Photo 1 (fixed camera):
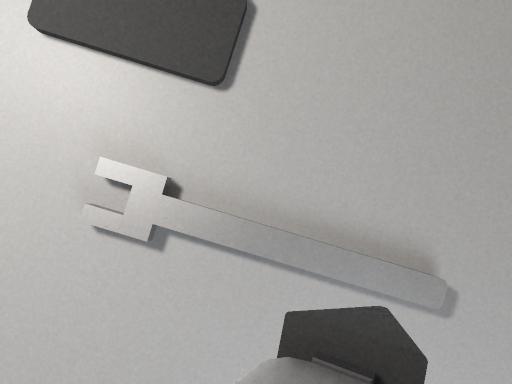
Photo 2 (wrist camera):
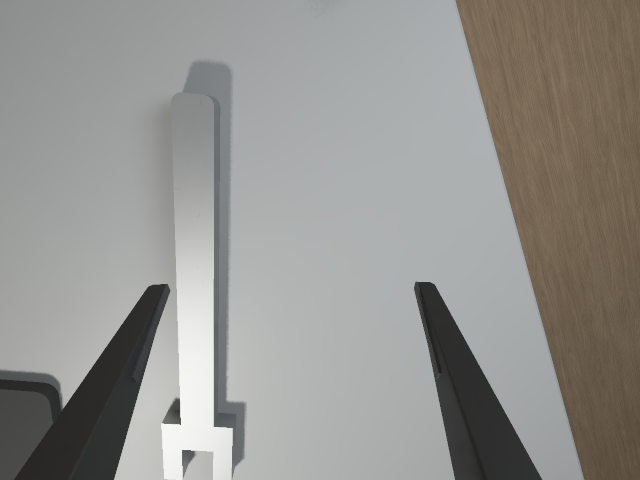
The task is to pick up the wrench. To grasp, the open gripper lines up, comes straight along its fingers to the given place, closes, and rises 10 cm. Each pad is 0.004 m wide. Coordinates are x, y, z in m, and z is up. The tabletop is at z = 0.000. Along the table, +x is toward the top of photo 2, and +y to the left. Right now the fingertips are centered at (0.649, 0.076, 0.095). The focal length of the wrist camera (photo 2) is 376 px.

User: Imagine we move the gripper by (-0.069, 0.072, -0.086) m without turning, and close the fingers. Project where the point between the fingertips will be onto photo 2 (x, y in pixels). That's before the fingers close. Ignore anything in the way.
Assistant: (195, 325)

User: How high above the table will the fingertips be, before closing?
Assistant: 0.009 m

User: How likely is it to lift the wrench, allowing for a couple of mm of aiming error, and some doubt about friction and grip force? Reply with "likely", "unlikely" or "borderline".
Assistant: likely
